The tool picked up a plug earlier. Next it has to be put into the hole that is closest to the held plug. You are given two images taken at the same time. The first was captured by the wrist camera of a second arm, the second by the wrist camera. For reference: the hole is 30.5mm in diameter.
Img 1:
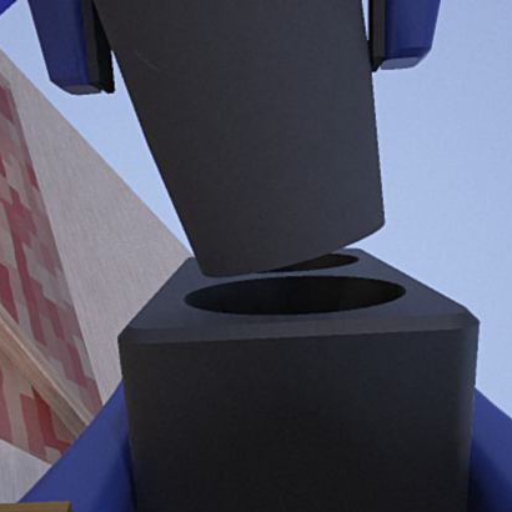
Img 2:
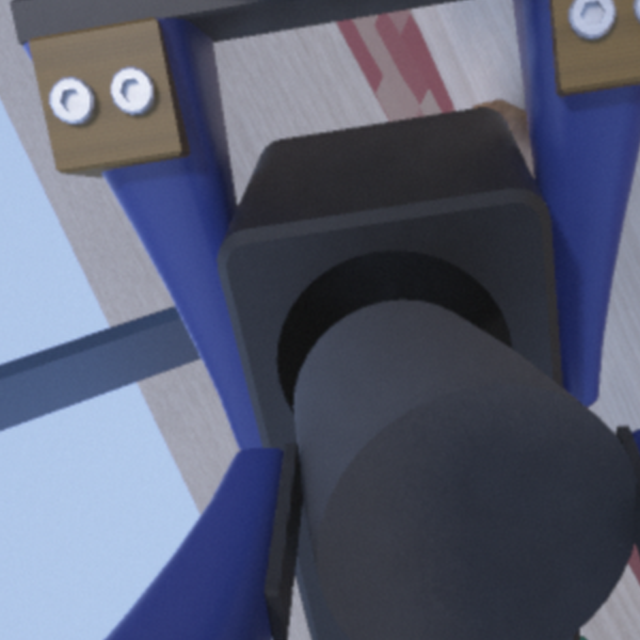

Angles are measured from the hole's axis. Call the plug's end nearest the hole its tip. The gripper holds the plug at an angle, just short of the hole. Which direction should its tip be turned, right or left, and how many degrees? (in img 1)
Left, 12.7 degrees
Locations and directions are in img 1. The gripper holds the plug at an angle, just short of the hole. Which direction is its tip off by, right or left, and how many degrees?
Right, 12.7 degrees
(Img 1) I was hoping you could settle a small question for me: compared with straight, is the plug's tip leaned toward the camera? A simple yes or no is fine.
No
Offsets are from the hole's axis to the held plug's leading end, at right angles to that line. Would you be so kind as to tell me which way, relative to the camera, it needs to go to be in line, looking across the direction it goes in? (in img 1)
Toward the camera
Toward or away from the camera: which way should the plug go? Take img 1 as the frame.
Toward the camera
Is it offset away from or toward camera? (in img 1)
Away
